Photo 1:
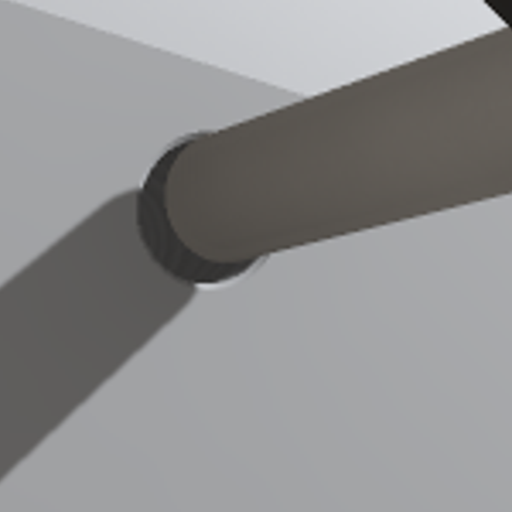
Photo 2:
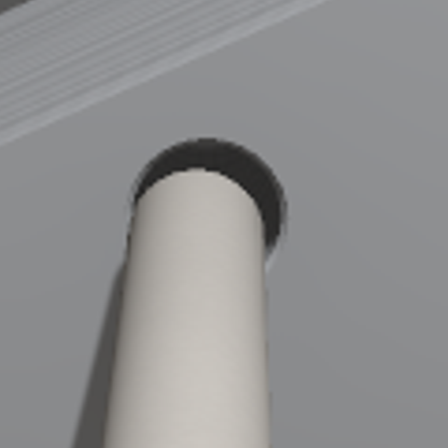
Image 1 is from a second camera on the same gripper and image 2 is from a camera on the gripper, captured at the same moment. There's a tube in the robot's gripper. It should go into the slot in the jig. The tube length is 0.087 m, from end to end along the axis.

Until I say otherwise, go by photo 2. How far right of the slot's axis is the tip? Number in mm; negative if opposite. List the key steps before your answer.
Tip at (196, 234), slot at (206, 221)
Gap along the axis ≈ 3.0 mm
Pushed straight in, it lands at (196, 221)
Its miss has a component of 10.0 px left
Scale that way ≈ 12.19 px/mm
Offset = 10.0 / 12.19 = 0.8 mm
Answer: -0.8
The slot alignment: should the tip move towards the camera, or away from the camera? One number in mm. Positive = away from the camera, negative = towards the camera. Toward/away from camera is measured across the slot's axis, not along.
0.0
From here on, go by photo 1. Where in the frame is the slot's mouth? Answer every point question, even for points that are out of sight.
(211, 209)
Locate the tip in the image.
(221, 198)
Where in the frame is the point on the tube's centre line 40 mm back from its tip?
(505, 111)
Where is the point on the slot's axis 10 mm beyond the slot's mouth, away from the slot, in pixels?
(271, 192)
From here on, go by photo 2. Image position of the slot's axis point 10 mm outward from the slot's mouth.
(205, 265)
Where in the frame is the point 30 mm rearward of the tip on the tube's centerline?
(188, 388)
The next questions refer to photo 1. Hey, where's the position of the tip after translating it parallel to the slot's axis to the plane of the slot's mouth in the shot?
(204, 203)
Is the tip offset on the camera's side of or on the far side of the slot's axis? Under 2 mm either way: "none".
none
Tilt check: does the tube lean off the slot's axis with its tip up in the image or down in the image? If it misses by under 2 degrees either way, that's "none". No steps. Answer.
none
